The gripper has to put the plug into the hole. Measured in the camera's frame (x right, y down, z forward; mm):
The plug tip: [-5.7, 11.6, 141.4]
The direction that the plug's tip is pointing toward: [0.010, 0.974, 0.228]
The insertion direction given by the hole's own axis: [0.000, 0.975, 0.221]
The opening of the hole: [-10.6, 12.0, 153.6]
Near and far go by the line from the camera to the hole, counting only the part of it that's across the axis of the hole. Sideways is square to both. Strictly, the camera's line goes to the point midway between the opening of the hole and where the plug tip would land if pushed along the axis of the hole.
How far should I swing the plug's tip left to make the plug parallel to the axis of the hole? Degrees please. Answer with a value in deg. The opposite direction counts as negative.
+1
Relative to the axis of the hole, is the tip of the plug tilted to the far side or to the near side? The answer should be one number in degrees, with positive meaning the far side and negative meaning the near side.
0
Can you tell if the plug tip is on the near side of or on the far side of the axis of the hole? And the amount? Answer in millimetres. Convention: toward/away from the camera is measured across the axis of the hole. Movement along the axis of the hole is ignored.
12.0 mm to the near side
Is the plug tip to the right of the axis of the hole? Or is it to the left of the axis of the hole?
right
